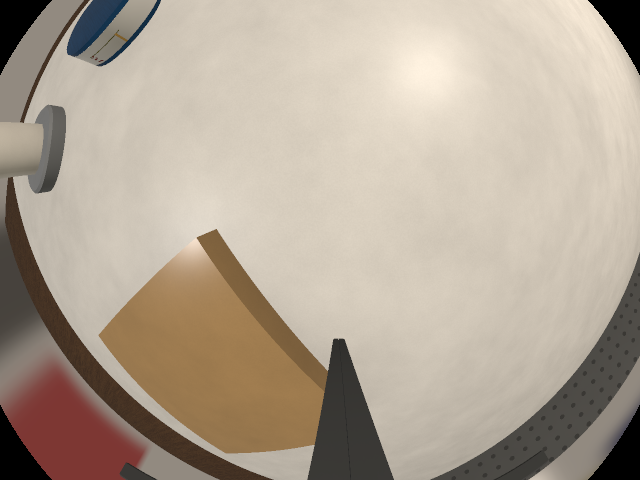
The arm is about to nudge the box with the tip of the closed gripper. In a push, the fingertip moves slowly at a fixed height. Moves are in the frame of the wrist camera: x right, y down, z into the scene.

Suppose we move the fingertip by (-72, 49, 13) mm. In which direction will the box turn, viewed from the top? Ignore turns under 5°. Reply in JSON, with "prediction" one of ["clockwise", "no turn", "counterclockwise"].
{"prediction": "no turn"}
